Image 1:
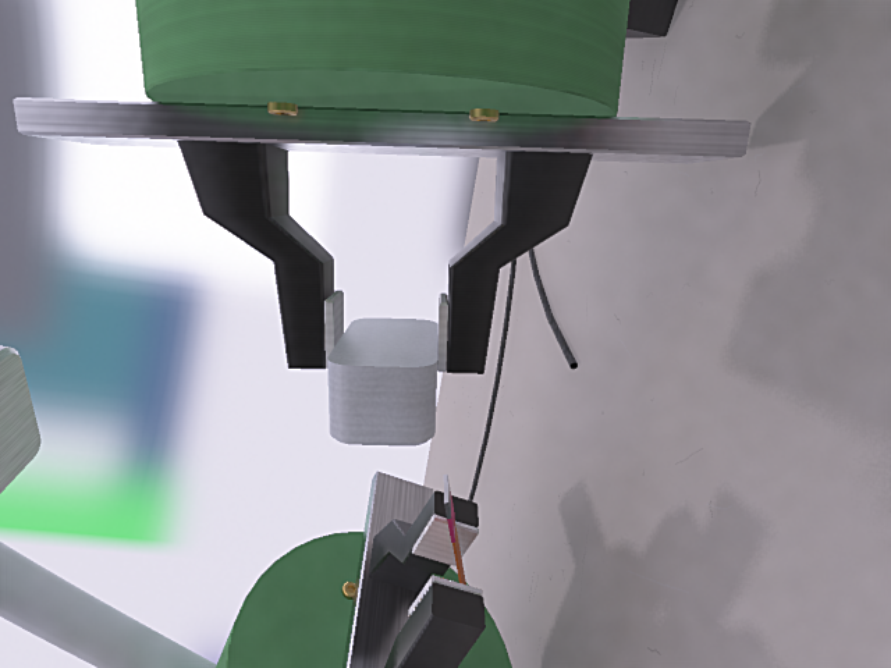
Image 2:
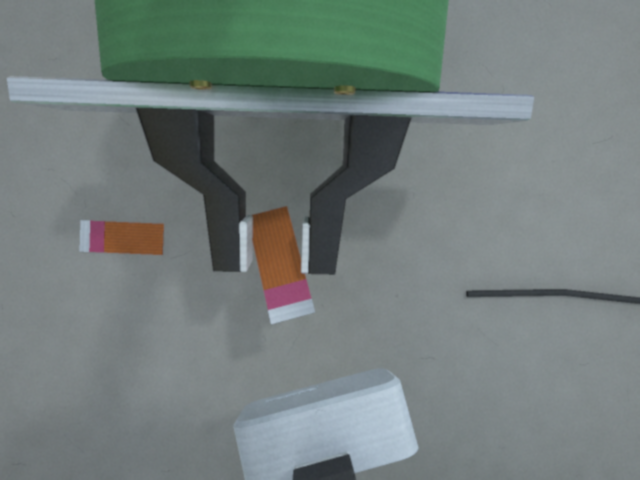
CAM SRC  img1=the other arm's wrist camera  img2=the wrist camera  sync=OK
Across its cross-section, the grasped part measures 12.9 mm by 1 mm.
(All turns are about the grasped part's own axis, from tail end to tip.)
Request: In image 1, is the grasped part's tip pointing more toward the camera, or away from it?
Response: toward
